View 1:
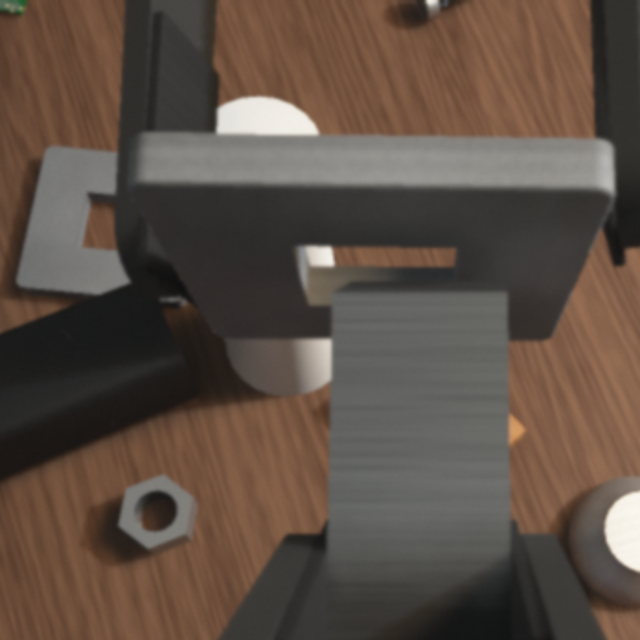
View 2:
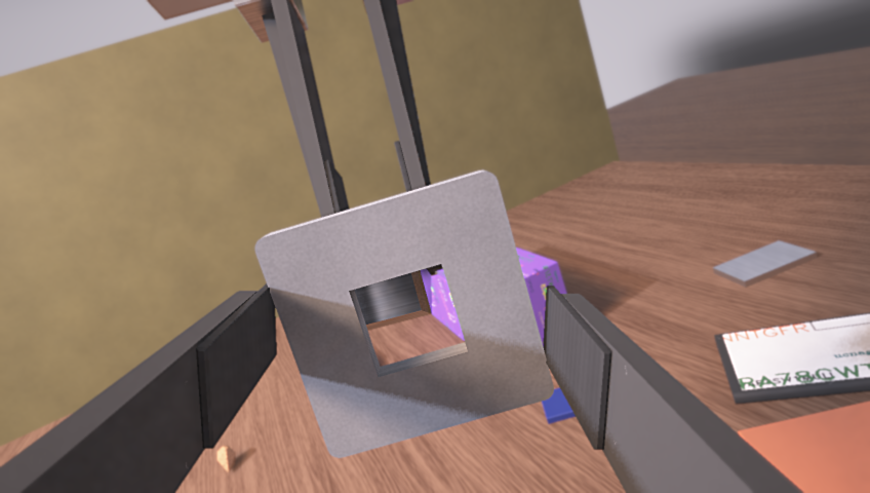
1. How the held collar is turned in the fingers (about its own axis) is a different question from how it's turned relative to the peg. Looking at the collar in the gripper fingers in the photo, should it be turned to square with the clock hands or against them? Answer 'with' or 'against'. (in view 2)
with

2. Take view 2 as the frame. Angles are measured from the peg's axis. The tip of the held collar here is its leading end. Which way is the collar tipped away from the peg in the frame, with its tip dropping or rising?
rising

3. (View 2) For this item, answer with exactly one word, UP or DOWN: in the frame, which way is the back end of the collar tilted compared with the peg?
DOWN

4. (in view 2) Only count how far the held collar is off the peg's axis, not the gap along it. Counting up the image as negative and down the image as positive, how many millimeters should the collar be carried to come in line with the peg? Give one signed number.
-4.7 mm

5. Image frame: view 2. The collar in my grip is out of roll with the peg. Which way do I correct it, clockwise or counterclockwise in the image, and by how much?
Clockwise, by 2°.

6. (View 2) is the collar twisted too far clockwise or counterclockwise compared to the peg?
counterclockwise

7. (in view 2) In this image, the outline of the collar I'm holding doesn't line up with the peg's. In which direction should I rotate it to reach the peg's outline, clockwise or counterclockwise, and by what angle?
Clockwise, 2°.

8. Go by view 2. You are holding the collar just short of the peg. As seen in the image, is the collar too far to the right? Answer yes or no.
Yes

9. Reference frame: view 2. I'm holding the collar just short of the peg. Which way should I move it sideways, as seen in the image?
Left.

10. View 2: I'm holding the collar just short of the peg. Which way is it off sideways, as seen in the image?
Right.
